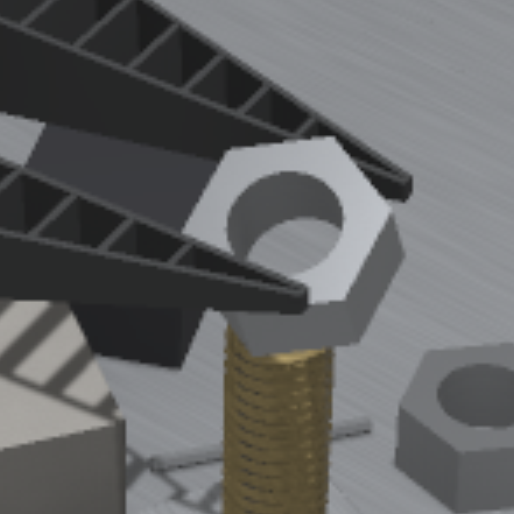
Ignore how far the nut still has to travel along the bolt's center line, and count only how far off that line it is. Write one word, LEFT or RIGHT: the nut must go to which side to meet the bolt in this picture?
LEFT
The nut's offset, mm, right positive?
3 mm
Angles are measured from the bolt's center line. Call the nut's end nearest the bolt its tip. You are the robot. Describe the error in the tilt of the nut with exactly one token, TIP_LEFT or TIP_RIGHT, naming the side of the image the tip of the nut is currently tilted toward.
TIP_RIGHT
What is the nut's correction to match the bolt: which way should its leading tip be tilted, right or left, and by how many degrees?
Left, 10 degrees
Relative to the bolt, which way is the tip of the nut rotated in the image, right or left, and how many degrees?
Right, 10 degrees
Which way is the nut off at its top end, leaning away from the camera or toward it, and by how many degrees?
Toward the camera, 24°
